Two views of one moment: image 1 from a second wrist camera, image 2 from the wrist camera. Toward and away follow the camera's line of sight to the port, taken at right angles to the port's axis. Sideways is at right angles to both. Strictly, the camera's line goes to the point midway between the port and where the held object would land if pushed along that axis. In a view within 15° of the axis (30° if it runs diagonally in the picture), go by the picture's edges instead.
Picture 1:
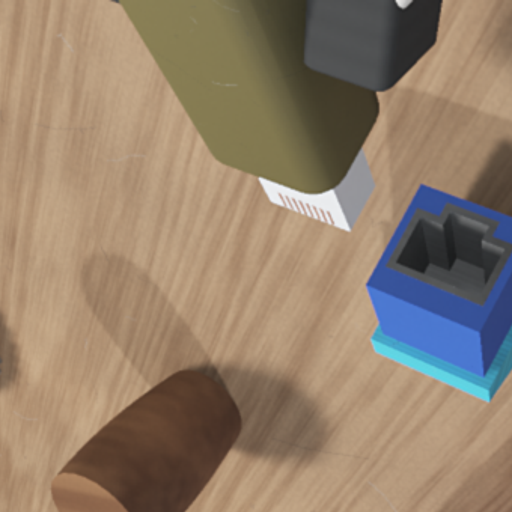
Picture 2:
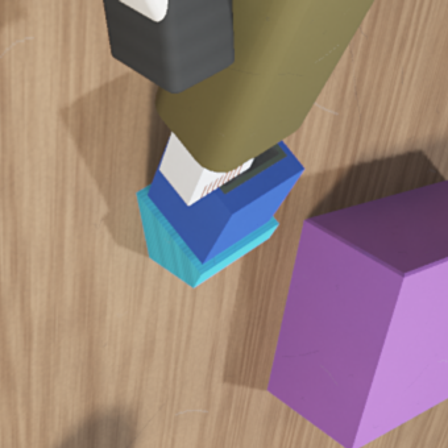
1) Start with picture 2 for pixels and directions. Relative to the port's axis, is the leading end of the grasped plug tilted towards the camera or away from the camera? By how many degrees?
away, 2 deg
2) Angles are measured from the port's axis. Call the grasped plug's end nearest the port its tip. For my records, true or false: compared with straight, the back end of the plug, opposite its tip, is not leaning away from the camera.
True
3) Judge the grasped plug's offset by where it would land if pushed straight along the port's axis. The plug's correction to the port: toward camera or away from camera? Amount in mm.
Away from camera, 14.8 mm.
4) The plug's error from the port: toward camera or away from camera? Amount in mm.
Toward camera, 14.8 mm.
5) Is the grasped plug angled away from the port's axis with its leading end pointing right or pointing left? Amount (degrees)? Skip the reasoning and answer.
right, 1 deg
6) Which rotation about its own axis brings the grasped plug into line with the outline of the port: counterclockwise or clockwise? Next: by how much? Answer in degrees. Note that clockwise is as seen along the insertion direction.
0 deg
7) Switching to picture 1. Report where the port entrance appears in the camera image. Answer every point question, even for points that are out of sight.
[449, 256]
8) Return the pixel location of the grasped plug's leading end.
[323, 194]
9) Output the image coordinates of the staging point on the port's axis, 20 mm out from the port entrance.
[438, 181]
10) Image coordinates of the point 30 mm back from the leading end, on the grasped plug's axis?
[255, 42]
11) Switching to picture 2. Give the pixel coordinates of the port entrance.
[239, 153]
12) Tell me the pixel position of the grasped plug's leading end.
[204, 169]
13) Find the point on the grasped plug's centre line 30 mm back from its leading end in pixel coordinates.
[262, 35]
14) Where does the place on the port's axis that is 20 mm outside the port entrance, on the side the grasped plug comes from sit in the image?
[279, 78]
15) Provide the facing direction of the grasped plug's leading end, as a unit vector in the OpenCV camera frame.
[-0.28, 0.26, 0.92]
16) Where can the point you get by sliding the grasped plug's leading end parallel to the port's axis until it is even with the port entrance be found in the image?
[184, 211]
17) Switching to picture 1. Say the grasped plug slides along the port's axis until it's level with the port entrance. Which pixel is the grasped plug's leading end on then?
[339, 239]
